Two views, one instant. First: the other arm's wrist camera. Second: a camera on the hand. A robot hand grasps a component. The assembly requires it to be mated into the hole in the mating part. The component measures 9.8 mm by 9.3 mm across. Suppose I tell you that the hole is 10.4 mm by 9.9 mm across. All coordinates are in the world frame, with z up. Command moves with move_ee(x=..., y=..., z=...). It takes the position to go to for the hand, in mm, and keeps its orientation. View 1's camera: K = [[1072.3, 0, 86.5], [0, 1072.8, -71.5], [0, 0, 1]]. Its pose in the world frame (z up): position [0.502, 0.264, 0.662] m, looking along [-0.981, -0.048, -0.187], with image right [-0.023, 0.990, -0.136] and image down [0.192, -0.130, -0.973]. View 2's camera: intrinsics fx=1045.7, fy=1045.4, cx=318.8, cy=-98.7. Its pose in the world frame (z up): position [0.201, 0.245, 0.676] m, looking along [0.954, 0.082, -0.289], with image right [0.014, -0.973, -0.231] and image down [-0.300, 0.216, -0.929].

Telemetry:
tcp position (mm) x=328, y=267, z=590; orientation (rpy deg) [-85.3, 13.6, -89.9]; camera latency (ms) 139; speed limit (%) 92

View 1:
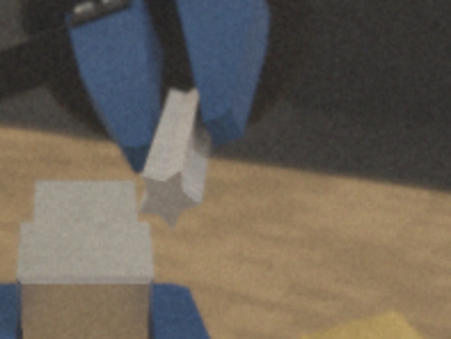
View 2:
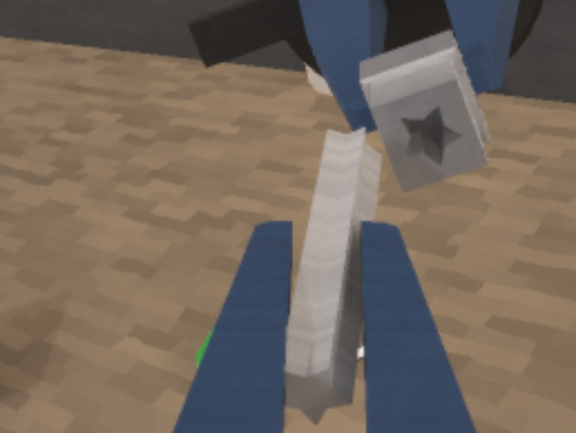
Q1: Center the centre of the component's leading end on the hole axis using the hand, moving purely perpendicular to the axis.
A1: move_ee(x=328, y=254, z=589)
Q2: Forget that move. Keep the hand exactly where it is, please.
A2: move_ee(x=328, y=267, z=590)
